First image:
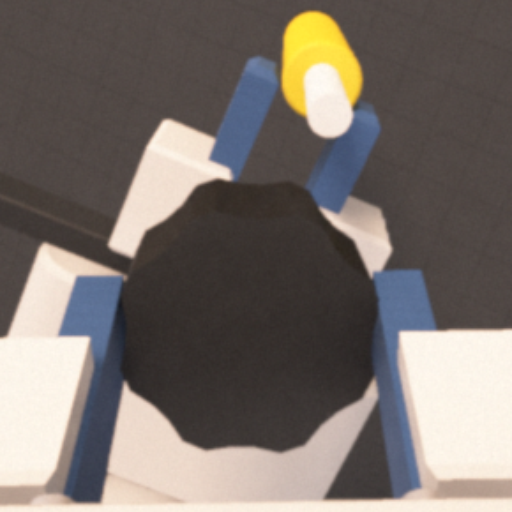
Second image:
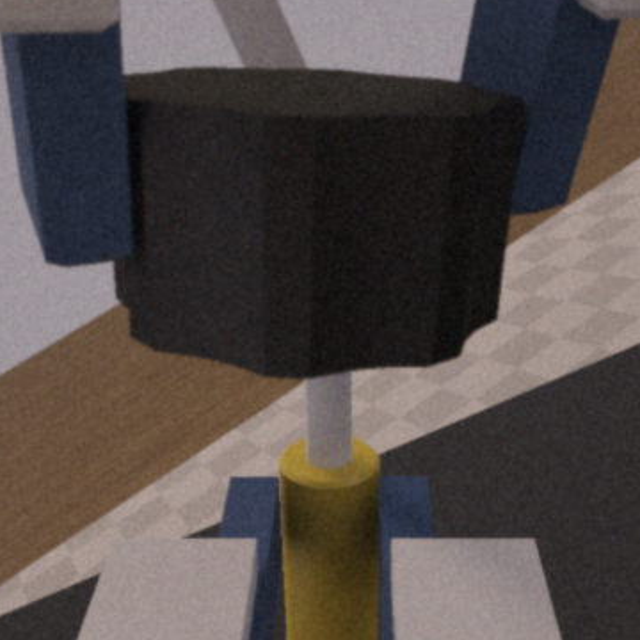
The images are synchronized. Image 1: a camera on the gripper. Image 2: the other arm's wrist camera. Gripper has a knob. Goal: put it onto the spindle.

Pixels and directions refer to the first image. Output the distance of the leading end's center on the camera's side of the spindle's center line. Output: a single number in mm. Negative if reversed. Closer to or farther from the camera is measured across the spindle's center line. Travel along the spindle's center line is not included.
-26.2
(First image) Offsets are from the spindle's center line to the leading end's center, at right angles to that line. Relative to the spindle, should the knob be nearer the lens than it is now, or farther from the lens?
Nearer
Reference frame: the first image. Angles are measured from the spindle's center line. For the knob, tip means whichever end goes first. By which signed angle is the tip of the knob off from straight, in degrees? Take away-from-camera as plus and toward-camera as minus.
+2°
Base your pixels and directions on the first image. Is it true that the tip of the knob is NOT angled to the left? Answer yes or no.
no
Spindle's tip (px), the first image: (329, 115)
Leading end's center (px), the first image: (247, 287)
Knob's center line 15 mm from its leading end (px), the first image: (249, 324)
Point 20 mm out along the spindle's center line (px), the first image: (336, 145)
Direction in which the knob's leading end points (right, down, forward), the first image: [-0.04, -0.28, 0.96]
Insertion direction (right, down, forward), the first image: [0.03, -0.31, 0.95]
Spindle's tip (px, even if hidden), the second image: (324, 230)
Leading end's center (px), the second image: (307, 305)
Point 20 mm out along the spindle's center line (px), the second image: (321, 56)
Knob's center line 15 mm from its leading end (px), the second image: (311, 141)
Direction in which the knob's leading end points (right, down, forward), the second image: [-0.04, 0.90, 0.44]
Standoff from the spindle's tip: 1.6 mm
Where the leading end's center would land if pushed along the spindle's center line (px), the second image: (307, 321)
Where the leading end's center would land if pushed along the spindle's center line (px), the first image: (247, 283)
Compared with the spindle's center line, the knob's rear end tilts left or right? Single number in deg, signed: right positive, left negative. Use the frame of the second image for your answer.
3
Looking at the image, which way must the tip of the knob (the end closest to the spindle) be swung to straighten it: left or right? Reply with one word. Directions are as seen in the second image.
right
